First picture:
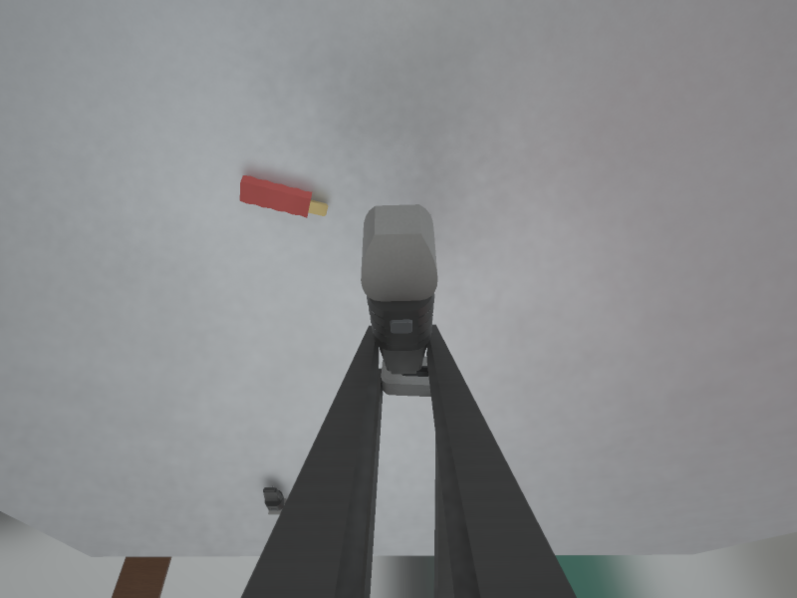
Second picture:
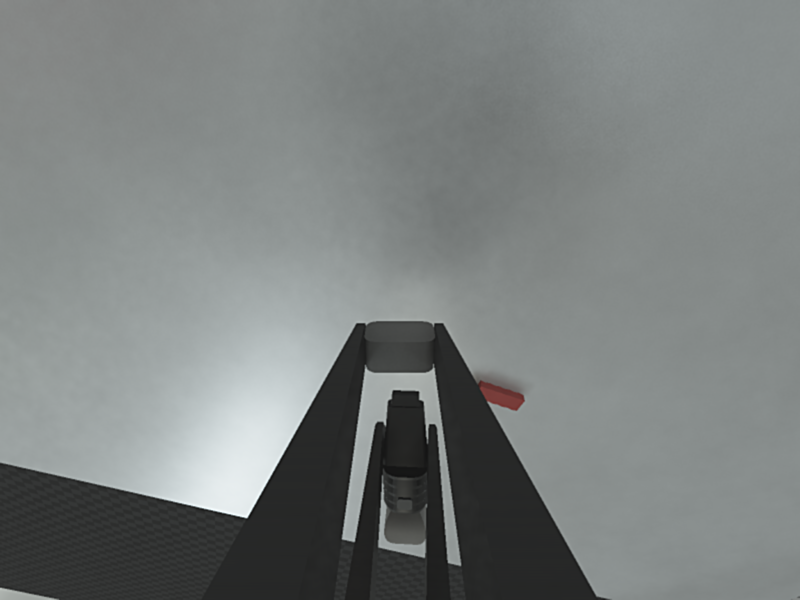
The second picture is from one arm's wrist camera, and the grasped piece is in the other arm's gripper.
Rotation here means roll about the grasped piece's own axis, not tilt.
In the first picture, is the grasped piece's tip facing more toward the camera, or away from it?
Away

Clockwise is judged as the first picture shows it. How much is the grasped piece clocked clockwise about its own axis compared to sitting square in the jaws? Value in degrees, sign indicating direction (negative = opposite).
0
